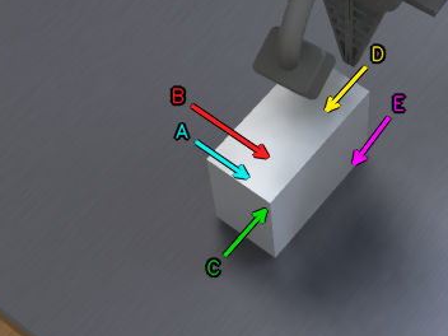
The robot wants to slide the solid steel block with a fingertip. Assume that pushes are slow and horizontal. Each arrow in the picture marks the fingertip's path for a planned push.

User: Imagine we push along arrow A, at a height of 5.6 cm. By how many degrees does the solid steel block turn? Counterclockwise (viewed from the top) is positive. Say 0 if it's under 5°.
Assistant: 23
